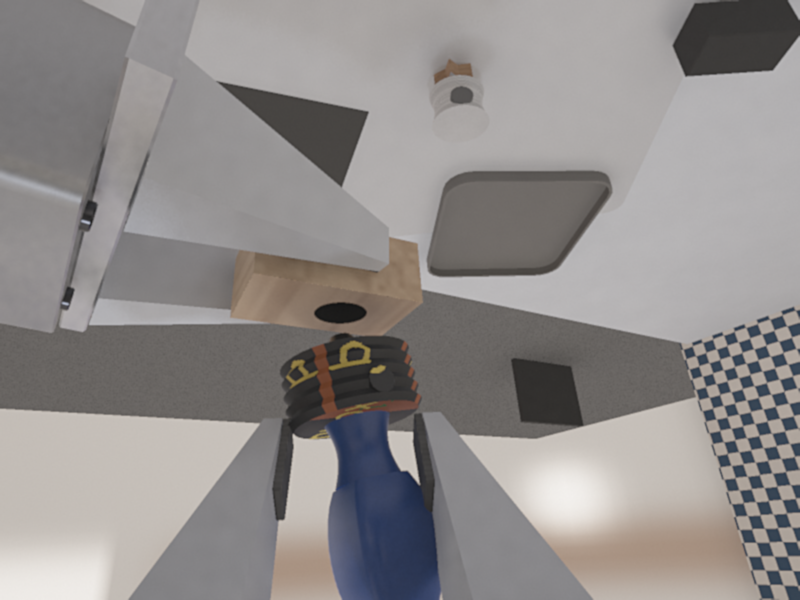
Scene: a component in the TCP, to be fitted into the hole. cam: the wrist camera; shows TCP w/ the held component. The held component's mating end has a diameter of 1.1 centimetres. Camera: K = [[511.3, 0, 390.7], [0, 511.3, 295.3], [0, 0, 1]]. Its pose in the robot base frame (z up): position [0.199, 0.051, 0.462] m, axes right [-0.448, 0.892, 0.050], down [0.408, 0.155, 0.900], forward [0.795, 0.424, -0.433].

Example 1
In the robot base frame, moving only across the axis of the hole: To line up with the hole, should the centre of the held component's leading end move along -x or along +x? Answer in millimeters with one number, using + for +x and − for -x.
-2
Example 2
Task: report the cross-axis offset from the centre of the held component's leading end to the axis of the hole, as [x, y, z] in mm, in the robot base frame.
[-1.6, -0.6, 0.0]
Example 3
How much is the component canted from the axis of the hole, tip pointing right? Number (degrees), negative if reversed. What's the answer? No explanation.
-10
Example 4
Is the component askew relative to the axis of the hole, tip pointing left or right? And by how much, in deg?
Left, 10°
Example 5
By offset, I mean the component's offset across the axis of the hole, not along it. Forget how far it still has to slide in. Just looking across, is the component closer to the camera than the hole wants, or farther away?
farther away
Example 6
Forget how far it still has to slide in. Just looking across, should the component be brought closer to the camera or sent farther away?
closer
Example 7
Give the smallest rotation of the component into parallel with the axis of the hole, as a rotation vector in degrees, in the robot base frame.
[9, 4, 0]
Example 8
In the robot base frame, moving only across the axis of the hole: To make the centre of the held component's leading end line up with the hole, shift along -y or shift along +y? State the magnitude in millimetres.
-y, 1 mm
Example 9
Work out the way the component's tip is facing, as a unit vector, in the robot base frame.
[0.08, -0.16, -0.98]
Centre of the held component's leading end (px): (340, 337)
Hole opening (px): (340, 313)
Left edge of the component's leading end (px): (330, 338)
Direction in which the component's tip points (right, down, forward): [-0.22, -0.88, 0.42]
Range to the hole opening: 12.2 cm
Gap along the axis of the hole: 5 mm
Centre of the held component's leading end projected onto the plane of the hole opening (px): (340, 316)
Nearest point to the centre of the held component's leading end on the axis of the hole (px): (340, 334)
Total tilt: 10°
